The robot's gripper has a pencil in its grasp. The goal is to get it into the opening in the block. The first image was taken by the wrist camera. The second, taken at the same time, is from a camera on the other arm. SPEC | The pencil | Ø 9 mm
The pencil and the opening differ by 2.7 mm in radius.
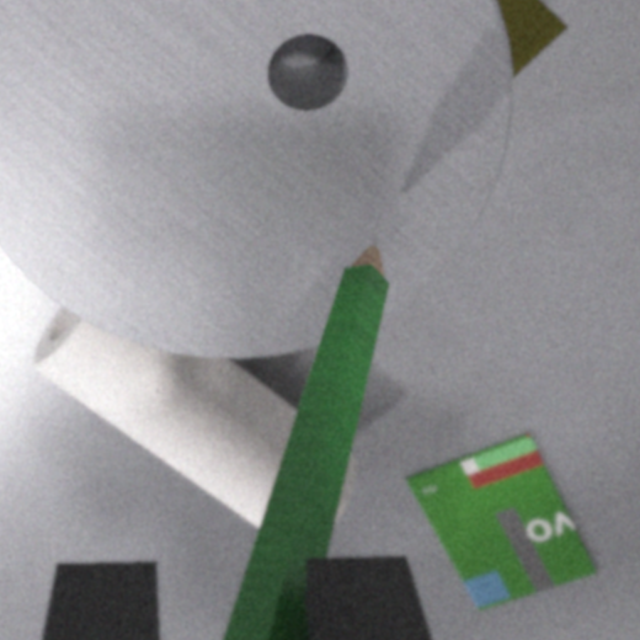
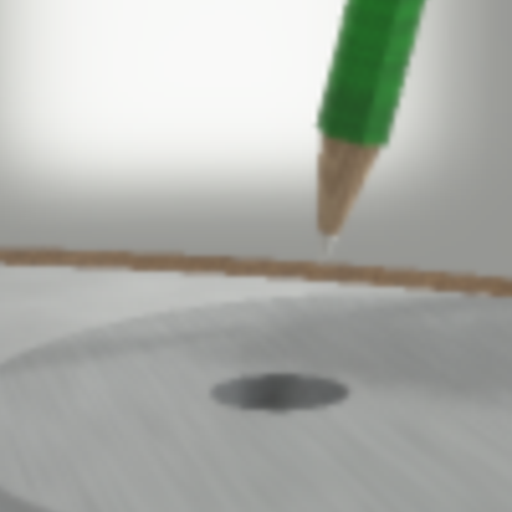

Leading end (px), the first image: (375, 242)
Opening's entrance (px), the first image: (307, 73)
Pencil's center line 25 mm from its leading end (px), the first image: (355, 312)
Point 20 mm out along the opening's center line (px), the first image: (315, 112)
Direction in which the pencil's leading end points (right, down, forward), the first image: [0.29, -0.37, 0.88]
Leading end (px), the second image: (320, 262)
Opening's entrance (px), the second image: (279, 391)
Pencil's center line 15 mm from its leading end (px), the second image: (348, 146)
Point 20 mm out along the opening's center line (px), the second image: (280, 198)
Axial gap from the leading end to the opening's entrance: 7.6 mm
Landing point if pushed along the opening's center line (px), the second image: (319, 323)
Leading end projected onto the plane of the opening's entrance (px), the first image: (370, 223)
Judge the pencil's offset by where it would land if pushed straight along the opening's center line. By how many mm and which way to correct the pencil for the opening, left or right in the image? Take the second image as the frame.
4.4 mm left
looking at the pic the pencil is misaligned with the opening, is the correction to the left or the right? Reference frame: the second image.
to the left
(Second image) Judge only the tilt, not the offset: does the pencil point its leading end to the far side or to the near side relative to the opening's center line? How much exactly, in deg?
8° to the far side
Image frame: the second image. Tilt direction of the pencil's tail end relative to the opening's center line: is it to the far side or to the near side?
Near side
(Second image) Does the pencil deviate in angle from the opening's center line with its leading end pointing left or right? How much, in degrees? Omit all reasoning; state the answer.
12° left
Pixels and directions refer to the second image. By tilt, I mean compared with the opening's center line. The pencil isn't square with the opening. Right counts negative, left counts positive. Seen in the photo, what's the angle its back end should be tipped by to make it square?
12°
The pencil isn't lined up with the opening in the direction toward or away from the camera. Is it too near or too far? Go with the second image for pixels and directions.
Too far
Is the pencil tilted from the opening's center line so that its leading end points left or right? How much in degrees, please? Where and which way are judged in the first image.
14° right
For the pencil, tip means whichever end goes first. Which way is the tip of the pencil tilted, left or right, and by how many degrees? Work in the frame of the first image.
Right, 14 degrees
